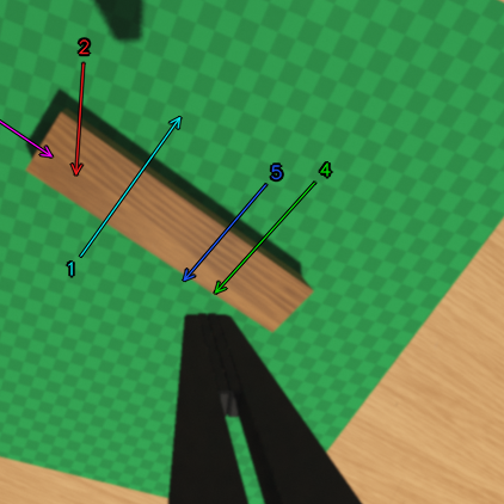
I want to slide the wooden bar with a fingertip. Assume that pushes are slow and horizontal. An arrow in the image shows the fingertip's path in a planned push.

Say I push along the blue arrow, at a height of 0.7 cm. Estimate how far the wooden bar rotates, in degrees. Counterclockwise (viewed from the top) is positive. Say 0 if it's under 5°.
-30
